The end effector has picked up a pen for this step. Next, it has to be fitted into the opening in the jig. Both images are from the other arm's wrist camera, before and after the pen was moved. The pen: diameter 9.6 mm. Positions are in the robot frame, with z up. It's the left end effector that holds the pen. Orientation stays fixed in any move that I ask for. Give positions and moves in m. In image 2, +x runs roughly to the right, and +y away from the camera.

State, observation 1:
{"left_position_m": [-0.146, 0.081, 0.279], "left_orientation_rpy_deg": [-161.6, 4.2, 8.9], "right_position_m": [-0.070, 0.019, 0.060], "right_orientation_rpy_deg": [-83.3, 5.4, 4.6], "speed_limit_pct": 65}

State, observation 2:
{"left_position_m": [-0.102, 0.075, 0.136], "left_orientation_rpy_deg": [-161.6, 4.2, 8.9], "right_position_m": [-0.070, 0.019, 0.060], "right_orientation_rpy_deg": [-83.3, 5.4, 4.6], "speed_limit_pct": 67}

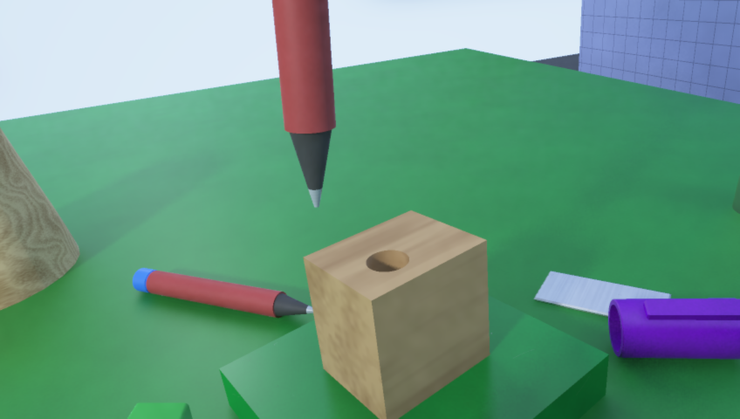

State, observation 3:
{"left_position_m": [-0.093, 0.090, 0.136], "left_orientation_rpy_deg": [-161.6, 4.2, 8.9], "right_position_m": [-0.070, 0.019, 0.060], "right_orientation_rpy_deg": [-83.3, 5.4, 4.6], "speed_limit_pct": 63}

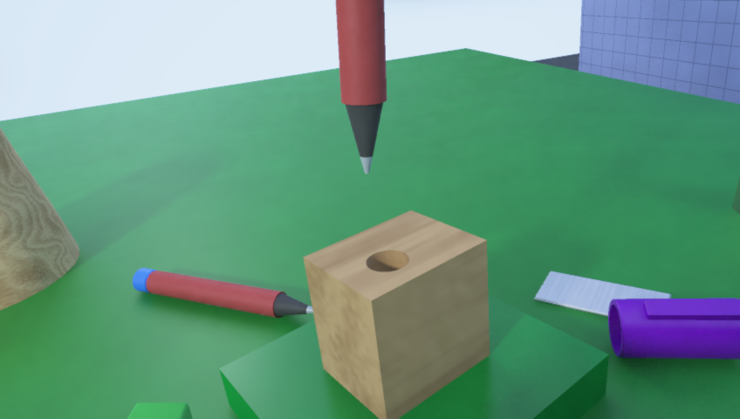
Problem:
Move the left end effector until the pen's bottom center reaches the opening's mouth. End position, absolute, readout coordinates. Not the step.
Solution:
[-0.091, 0.090, 0.114]
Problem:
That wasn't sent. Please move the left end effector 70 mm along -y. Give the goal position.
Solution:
[-0.093, 0.020, 0.136]
